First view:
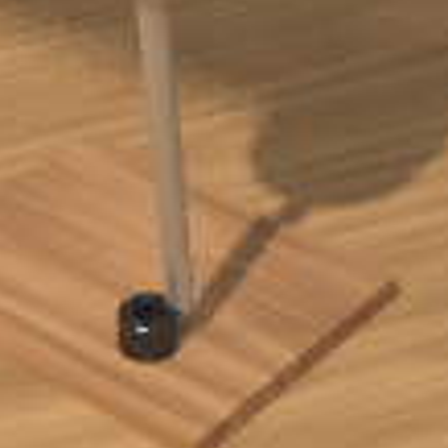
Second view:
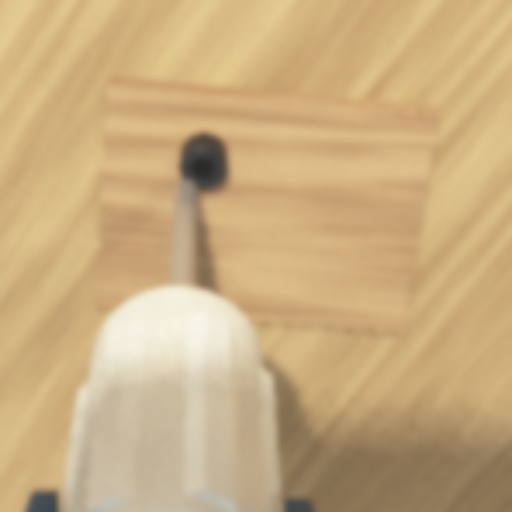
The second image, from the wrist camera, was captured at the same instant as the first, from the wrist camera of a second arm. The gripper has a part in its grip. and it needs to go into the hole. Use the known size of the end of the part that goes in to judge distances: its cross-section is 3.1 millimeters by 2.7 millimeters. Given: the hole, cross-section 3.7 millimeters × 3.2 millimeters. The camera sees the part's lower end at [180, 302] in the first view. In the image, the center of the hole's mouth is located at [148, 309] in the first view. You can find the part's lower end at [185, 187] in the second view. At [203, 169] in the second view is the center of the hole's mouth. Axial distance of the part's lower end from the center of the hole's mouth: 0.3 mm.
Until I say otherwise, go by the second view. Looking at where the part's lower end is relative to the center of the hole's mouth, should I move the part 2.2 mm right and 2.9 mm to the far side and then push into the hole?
No. That move goes the wrong way. Tilt the part's back end 6° to the far side, pivoting on its tip. Turn it 2° clockwise, as seen from its back end. Move the part 2.2 mm right and 2.9 mm to the near side. Then guide it straight in.
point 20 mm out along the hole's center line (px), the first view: [148, 157]
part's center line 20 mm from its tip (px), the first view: [167, 159]
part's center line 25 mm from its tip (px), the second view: [182, 262]
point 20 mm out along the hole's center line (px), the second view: [198, 242]
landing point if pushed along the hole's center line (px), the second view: [185, 186]
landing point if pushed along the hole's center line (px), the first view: [180, 304]
